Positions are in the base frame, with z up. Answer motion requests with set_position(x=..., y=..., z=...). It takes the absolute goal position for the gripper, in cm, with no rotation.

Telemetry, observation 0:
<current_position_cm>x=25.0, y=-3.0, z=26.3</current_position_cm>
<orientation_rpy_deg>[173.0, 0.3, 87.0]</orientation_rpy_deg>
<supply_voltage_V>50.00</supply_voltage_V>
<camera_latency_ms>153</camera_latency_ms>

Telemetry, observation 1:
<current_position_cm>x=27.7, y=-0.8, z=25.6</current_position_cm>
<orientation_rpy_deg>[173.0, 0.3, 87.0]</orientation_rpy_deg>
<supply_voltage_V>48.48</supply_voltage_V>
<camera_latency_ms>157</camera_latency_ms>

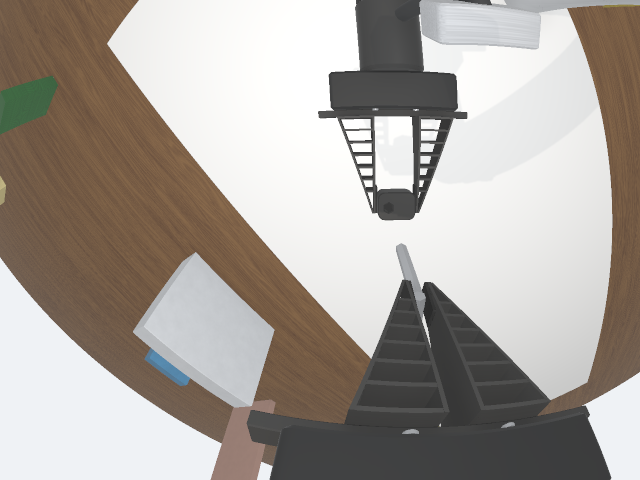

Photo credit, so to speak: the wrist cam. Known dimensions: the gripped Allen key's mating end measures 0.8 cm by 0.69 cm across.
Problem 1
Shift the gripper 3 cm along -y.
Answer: set_position(x=27.7, y=-3.8, z=25.6)

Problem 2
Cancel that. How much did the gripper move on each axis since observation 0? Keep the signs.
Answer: x=2.7, y=2.2, z=-0.7
